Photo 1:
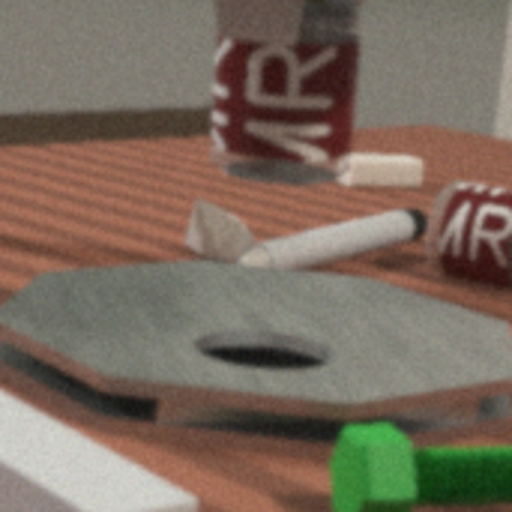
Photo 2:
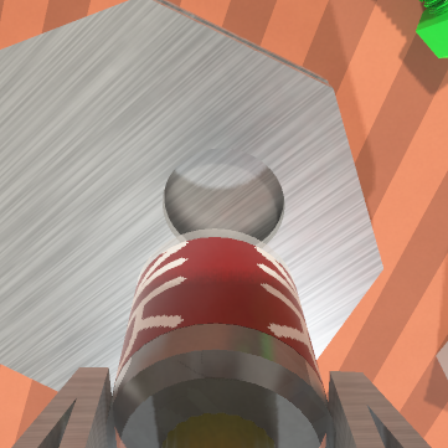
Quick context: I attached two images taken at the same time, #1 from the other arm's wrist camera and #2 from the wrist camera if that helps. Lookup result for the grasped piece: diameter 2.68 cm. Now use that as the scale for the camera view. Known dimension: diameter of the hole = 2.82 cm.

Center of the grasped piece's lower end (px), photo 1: (279, 171)
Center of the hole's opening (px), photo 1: (263, 349)
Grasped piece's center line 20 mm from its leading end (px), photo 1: (287, 66)
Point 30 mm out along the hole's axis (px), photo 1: (277, 200)
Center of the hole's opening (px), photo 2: (222, 205)
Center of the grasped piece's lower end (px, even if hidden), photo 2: (215, 293)
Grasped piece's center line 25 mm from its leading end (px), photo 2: (217, 406)
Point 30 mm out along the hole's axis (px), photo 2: (217, 275)
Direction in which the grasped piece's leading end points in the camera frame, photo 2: [0.09, -0.32, 0.94]
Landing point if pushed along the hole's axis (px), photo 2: (222, 206)
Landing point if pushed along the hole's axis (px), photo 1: (263, 349)
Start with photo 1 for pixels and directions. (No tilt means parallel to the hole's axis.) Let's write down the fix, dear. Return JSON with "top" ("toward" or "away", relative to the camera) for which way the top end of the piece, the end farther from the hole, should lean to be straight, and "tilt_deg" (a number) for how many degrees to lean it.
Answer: {"top": "away", "tilt_deg": 3.2}
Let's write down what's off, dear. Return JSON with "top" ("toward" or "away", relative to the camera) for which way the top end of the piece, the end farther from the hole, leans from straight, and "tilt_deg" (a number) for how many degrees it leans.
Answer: {"top": "toward", "tilt_deg": 3.2}
